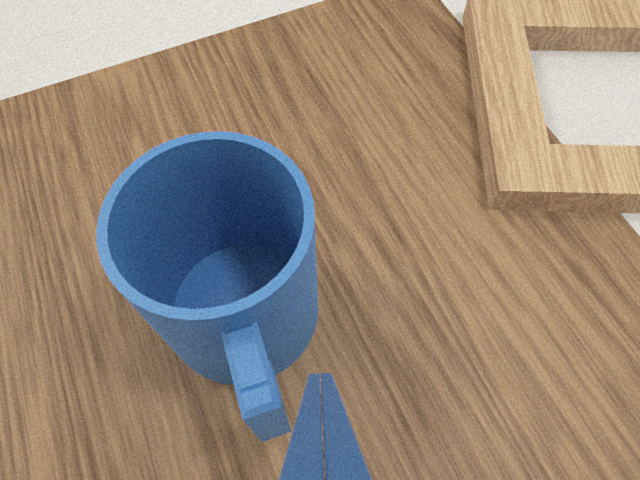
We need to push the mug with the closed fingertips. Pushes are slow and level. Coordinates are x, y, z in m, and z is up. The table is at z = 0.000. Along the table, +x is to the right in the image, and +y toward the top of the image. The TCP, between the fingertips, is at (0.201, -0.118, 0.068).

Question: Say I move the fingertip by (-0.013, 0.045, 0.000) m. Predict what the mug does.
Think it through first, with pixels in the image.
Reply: The push goes from (320, 378) to (283, 252).
In the image, it goes mostly up.
The center of mass is at (234, 290). Projected to the push's height, it's at (220, 256).
The push's line passes right of the center of mass.
Pushing up, right of the center of mass, turns it counterclockwise.
Answer: It slides, and turns counterclockwise by about 20° (seen from above).
